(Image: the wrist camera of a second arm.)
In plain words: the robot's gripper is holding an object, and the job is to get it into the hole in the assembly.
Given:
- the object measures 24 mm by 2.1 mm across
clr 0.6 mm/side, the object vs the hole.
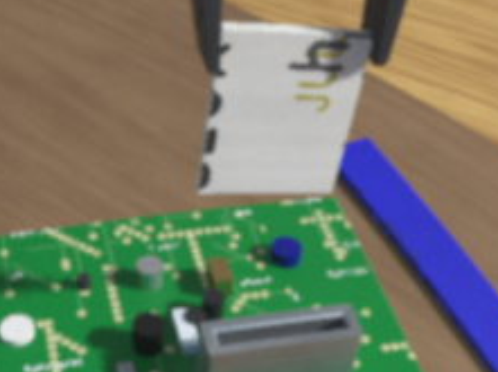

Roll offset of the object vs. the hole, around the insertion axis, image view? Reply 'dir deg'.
cw 3
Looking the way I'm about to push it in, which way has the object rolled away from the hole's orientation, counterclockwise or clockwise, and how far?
Clockwise, 3°.
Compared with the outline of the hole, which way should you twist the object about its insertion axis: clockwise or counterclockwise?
Twist it counterclockwise.
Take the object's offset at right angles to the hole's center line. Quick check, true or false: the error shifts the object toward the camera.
False
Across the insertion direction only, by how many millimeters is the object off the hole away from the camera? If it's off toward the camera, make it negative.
+9.6 mm
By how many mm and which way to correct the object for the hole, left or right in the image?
7.0 mm right
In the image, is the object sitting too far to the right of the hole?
No
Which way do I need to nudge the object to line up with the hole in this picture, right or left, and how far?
Right, 7.0 mm
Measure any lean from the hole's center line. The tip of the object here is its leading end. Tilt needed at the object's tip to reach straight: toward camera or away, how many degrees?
Away, 2°
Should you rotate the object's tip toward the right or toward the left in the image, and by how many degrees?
Toward the right, 4°
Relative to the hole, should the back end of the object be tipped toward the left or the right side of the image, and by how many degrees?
Toward the left side, 4 degrees
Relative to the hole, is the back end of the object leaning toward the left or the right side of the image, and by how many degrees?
Toward the right side, 4 degrees
